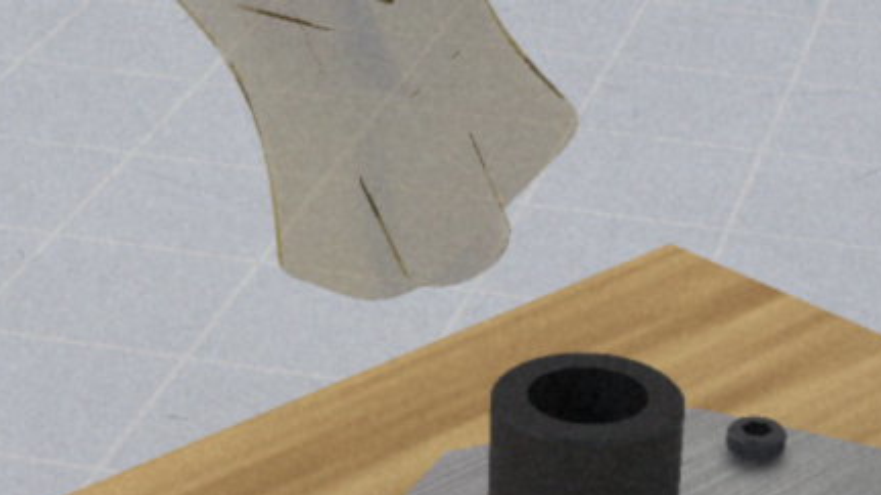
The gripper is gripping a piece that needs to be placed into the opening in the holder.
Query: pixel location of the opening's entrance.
(587, 395)

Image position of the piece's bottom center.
(456, 249)

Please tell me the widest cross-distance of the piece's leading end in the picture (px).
112

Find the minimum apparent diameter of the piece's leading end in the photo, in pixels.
65

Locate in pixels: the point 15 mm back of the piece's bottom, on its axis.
(398, 119)

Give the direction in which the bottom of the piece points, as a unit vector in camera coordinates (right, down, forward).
[0.30, 0.69, 0.66]

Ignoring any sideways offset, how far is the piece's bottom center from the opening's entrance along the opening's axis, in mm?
16.8 mm

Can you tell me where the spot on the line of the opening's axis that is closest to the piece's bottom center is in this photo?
(595, 233)

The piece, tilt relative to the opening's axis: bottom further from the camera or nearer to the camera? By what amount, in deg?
14° further

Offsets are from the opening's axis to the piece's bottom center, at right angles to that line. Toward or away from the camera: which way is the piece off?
Toward the camera

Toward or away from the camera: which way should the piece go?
Away from the camera

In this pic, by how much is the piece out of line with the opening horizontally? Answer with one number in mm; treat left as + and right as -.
+12.5 mm
